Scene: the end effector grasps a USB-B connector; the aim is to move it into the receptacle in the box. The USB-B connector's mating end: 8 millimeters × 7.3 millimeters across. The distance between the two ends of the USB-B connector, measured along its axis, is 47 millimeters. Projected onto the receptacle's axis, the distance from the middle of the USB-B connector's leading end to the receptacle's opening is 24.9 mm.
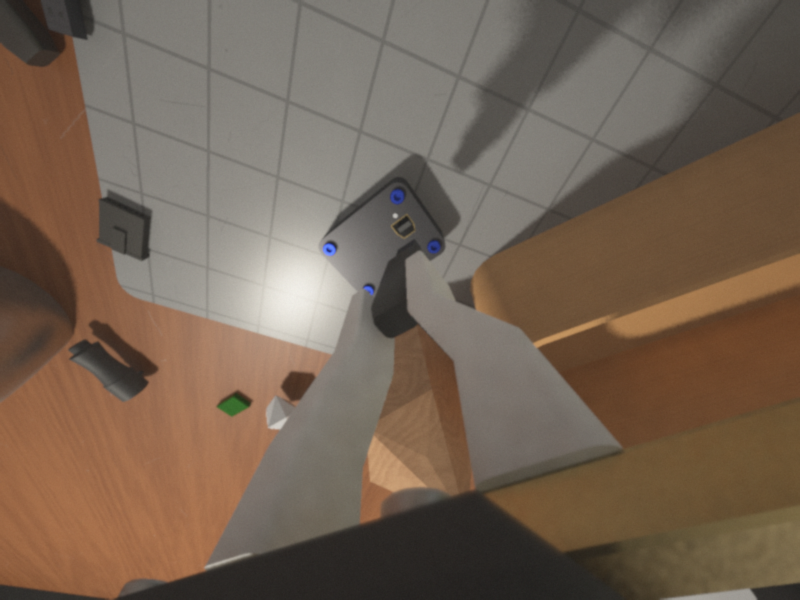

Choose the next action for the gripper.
Swing the USB-B connector's back end 5 degrees right, pivoting on its tip. Shift the USB-B connector 3.5 mm left and 1.1 mm towards the camera. Then push it straight in.
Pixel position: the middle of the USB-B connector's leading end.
(411, 251)
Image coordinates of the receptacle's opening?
(404, 227)
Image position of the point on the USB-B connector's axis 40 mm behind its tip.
(398, 307)
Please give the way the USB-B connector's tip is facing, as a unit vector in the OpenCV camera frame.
[0.12, -0.52, 0.84]
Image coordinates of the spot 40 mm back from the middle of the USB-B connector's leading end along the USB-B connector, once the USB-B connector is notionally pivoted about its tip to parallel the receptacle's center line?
(411, 309)
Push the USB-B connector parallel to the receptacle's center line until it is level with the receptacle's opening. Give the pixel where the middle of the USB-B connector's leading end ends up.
(411, 230)
